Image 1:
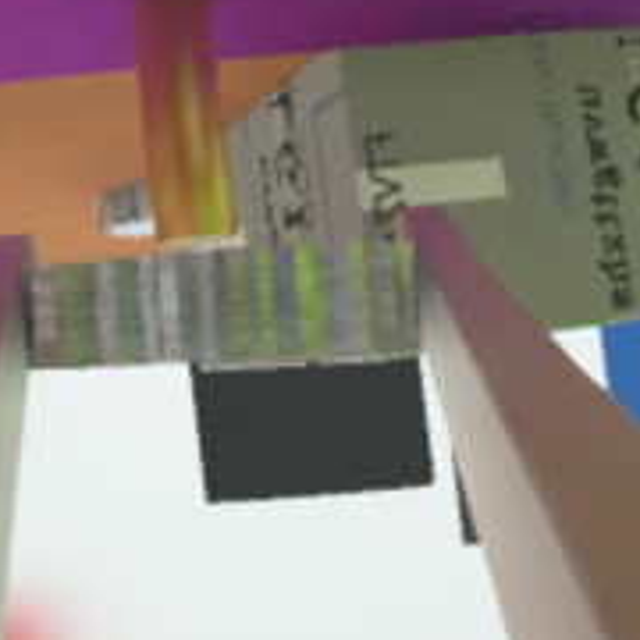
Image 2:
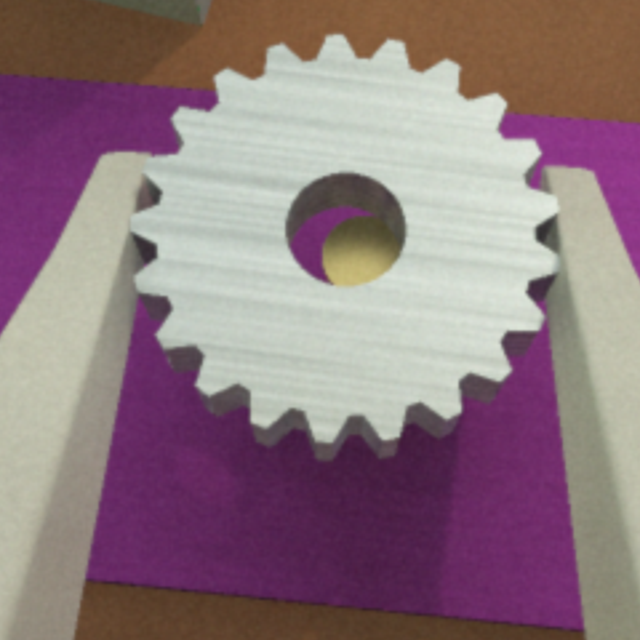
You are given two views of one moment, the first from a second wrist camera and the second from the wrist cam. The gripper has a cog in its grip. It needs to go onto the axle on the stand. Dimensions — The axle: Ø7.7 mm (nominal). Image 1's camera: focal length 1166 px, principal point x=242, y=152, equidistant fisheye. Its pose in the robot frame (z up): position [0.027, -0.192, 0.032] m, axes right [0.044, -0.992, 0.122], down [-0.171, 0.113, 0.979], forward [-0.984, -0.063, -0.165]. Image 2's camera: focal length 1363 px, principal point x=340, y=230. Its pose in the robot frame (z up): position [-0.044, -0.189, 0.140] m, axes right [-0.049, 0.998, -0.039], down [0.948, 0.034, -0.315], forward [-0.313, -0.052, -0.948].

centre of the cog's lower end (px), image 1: x=217, y=263
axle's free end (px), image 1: x=196, y=240
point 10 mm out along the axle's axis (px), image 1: x=209, y=347
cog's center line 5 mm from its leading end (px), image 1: x=221, y=317
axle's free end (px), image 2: x=364, y=255
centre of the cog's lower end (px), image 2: x=344, y=260
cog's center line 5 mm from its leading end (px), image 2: x=345, y=242
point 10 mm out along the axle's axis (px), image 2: x=361, y=220
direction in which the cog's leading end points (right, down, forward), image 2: [-0.01, 0.33, 0.95]
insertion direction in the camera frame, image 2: [0.04, 0.32, 0.95]
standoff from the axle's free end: 2.4 mm
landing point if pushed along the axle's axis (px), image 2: x=345, y=267
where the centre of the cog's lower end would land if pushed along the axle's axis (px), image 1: x=214, y=237
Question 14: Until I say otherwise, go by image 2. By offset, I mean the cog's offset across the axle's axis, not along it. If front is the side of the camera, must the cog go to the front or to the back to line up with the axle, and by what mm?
To the back, 1.0 mm.
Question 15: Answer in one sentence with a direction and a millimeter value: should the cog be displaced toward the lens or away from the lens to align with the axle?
It should be displaced 1.0 mm away from the lens.
